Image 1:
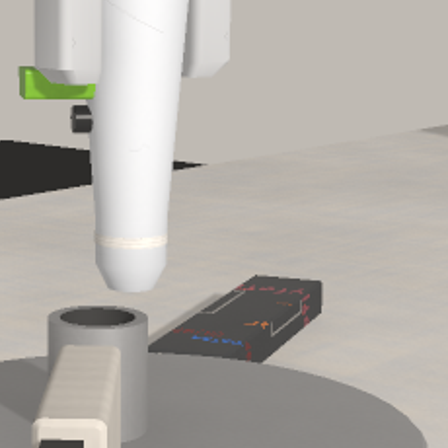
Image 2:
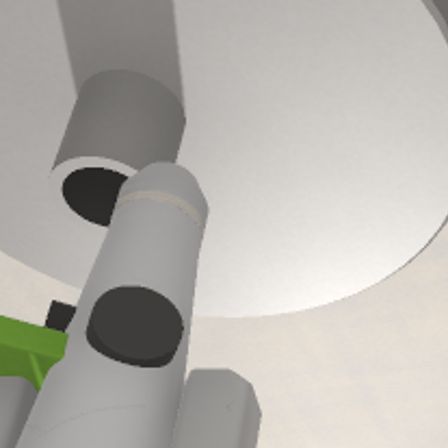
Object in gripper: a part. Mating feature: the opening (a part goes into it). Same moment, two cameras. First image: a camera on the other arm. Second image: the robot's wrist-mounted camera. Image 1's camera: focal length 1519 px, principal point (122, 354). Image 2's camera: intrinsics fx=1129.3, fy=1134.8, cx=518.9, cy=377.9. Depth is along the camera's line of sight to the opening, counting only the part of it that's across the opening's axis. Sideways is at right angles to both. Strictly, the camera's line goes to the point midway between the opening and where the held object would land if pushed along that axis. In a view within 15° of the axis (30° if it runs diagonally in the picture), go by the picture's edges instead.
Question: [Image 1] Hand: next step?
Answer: Shift the part 4 mm to the left and 9 mm nearer to the camera. Then push it straight in.
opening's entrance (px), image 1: (97, 316)
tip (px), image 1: (130, 286)
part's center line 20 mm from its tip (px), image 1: (132, 142)
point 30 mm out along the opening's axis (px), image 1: (98, 89)
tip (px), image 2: (169, 182)
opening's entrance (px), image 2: (106, 198)
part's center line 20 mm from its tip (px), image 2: (135, 315)
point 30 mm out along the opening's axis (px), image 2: (43, 402)
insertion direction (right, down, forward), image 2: [0.00, -0.80, 0.59]
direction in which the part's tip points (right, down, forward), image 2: [0.00, -0.80, 0.59]
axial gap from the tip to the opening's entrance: 2 mm
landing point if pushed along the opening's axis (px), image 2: (173, 170)
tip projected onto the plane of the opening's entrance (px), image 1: (130, 301)
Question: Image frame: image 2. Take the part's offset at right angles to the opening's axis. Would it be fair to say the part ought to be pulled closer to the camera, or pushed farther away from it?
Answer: pushed
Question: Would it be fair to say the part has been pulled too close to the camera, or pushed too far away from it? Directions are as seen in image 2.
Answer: pulled
